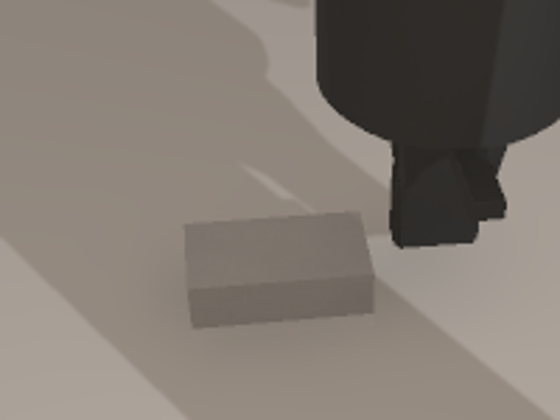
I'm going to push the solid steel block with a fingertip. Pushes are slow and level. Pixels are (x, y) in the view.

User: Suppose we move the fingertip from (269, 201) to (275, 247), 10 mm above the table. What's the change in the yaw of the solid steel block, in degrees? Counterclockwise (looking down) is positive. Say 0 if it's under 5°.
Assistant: 0
